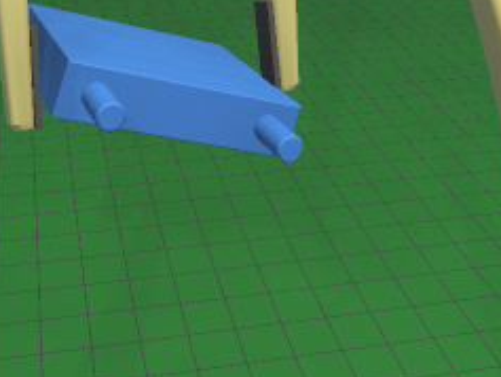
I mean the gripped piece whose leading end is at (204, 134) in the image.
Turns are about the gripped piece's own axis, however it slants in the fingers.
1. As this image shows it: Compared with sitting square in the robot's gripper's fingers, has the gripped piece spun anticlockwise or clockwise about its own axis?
clockwise
